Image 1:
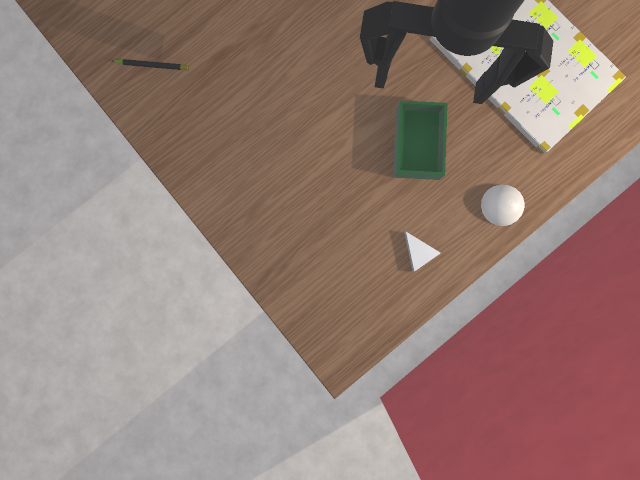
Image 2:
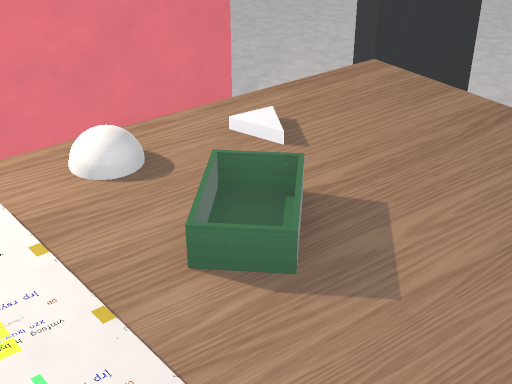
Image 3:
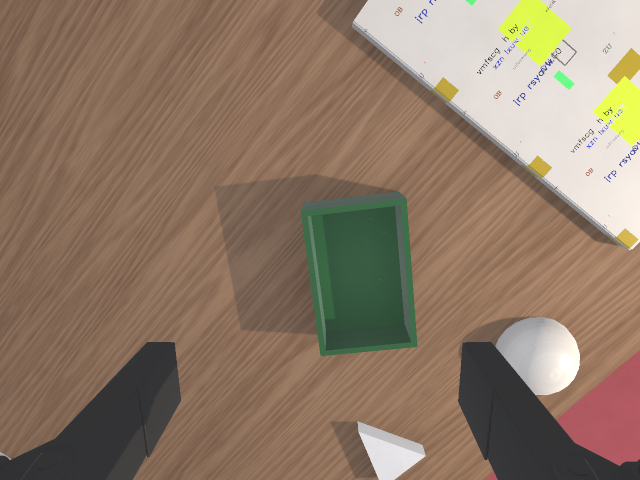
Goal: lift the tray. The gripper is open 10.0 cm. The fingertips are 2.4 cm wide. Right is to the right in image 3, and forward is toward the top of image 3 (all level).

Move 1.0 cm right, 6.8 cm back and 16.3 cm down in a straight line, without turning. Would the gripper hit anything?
Yes
